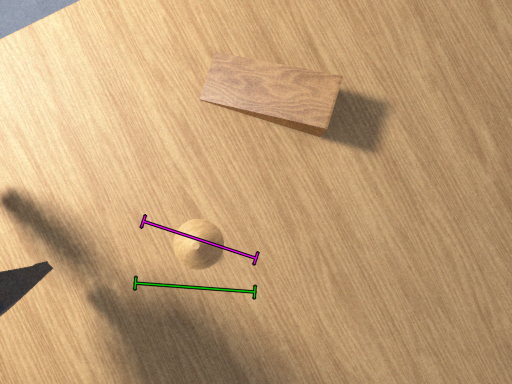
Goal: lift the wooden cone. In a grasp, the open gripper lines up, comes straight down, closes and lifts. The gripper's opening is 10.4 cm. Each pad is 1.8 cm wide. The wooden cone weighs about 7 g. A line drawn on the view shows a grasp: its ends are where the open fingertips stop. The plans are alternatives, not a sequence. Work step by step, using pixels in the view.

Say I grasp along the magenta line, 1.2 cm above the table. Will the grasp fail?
Open fingertips: (143, 221) and (255, 258)
Way in: clear.
The fingers overlap it by 0.7 cm from their tips.
They meet a corner or a slope.
That's too steep for friction to hold.
Answer: Yes

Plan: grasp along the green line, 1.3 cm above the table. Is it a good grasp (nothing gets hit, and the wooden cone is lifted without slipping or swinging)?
Open fingertips: (135, 283) and (254, 292)
Way in: clear.
Between the pads: nothing. They close 1.9 cm to the side of it.
Answer: No
